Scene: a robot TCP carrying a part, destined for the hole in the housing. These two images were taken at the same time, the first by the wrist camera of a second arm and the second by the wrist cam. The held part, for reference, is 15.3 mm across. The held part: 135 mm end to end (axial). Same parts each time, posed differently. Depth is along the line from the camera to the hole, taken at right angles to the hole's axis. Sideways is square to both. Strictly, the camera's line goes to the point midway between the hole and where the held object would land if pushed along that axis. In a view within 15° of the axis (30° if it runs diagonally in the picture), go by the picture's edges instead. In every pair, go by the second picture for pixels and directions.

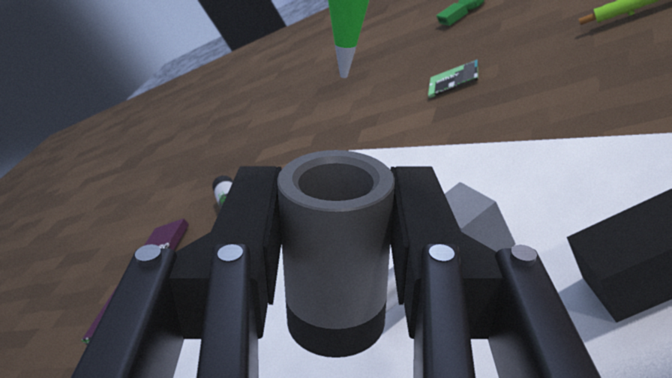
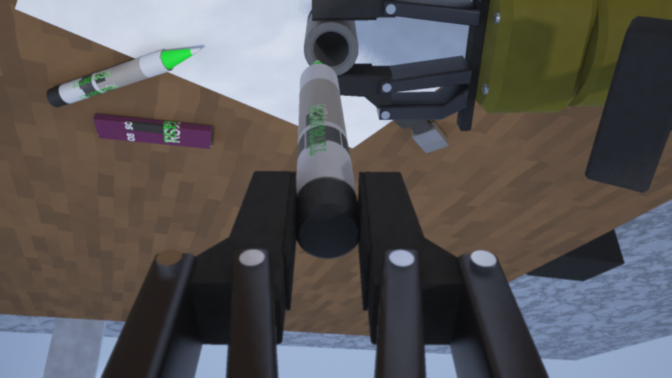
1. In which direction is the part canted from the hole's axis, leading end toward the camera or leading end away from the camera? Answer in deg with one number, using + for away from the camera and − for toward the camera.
3
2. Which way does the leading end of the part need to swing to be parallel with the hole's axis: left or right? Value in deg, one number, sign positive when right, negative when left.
2
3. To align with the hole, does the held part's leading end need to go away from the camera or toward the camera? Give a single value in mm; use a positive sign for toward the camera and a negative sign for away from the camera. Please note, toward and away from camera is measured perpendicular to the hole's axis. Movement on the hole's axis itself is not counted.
-1.4
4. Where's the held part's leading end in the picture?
[317, 61]
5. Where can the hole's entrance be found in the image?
[331, 50]
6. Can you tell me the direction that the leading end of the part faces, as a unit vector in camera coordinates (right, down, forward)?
[-0.05, -0.50, 0.87]

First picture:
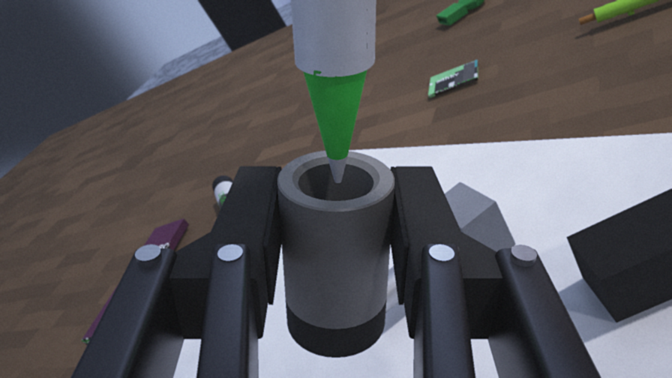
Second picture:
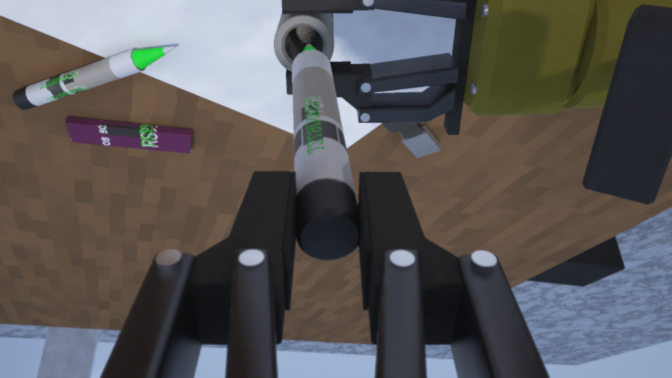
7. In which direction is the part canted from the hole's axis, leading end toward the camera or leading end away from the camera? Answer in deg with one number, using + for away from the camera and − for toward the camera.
-1
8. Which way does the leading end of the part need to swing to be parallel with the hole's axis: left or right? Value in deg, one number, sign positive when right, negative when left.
4
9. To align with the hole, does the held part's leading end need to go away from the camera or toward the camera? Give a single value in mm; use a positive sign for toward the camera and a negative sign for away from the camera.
-0.8
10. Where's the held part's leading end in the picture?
[308, 45]
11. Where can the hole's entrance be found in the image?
[303, 46]
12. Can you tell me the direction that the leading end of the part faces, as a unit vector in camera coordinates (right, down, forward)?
[-0.08, -0.55, 0.83]

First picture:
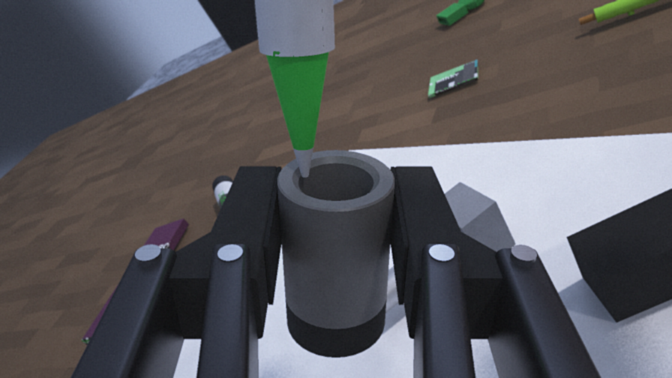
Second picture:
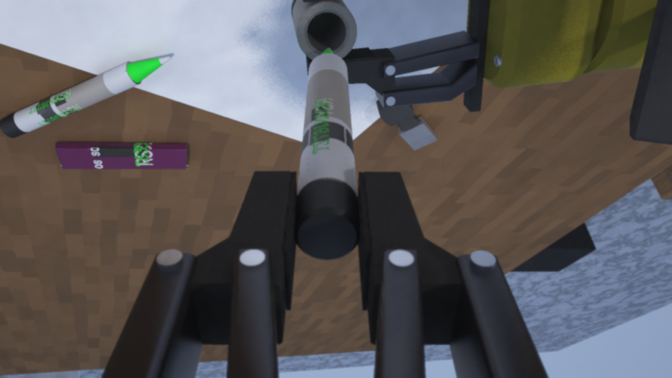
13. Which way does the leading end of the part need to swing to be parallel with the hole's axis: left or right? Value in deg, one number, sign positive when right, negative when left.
-7
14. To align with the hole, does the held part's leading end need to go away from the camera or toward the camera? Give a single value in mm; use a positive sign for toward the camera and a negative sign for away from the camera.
6.6
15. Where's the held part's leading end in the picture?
[328, 49]
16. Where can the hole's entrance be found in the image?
[327, 33]
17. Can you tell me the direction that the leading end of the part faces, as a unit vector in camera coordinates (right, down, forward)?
[-0.01, -0.54, 0.84]

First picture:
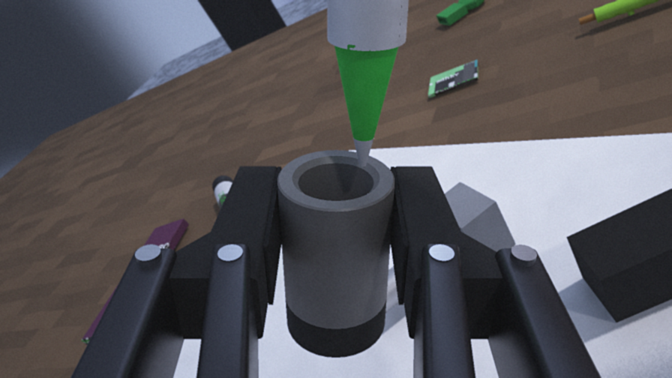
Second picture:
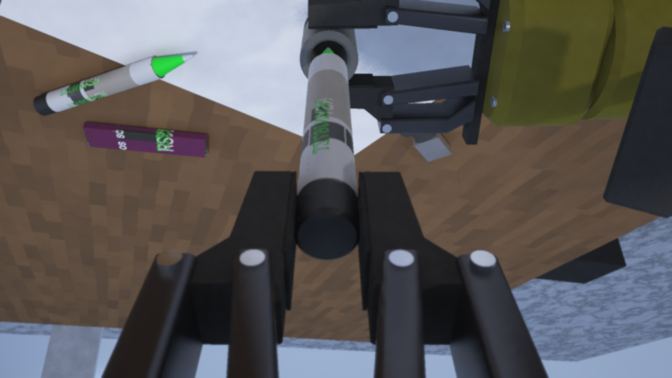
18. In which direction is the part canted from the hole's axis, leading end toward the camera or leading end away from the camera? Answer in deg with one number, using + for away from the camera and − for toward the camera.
0
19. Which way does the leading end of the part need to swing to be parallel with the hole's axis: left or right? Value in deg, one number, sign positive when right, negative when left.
0
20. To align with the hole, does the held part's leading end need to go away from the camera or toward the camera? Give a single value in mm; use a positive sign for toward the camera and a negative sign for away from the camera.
-6.0
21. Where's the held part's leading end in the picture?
[328, 49]
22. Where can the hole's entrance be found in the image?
[328, 60]
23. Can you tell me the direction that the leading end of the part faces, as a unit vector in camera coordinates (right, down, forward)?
[-0.01, -0.54, 0.84]
